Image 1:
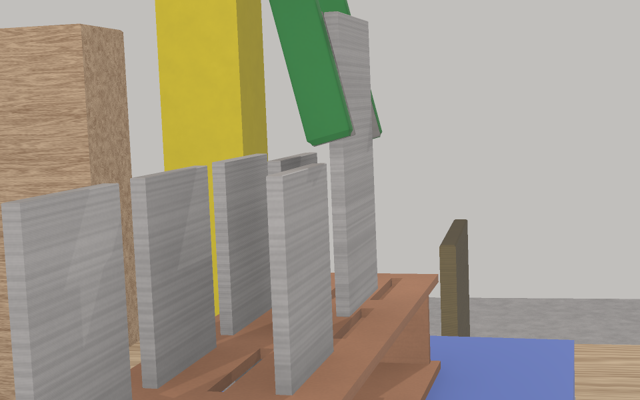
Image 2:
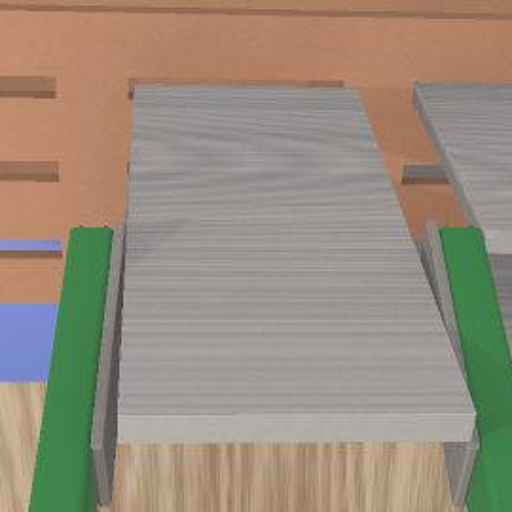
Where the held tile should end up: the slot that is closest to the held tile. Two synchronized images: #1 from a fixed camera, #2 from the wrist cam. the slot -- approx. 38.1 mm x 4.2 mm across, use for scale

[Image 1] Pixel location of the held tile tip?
(358, 302)
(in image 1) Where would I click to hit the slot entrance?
(354, 322)
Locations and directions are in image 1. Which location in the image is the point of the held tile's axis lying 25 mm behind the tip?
(355, 218)
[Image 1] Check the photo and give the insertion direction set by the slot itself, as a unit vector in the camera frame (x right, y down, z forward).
[0.04, 0.99, 0.11]
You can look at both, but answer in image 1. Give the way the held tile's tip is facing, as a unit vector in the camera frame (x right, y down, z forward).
[0.04, 0.99, 0.11]
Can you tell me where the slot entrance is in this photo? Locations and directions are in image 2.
(236, 90)
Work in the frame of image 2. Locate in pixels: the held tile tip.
(245, 95)
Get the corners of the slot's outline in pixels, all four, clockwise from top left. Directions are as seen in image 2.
(127, 77), (344, 80), (342, 102), (127, 99)
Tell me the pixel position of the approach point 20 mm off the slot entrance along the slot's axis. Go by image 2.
(243, 141)
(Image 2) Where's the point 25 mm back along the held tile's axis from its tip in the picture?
(256, 165)
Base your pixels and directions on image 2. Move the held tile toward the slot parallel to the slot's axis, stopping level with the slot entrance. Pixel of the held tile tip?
(243, 80)
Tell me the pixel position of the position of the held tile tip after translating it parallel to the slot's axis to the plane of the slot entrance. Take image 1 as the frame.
(359, 323)
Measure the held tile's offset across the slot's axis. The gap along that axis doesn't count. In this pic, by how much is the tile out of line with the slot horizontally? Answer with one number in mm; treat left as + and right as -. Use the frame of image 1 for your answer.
-1.5 mm
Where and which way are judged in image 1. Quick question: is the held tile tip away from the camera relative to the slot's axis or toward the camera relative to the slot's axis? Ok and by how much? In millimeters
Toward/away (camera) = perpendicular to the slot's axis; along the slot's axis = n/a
1.6 mm toward
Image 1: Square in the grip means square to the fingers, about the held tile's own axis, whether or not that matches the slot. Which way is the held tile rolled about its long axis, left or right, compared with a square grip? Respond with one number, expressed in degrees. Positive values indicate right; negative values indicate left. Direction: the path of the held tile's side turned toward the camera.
-2
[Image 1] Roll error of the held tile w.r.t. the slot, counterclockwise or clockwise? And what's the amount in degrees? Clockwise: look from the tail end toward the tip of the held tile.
0°
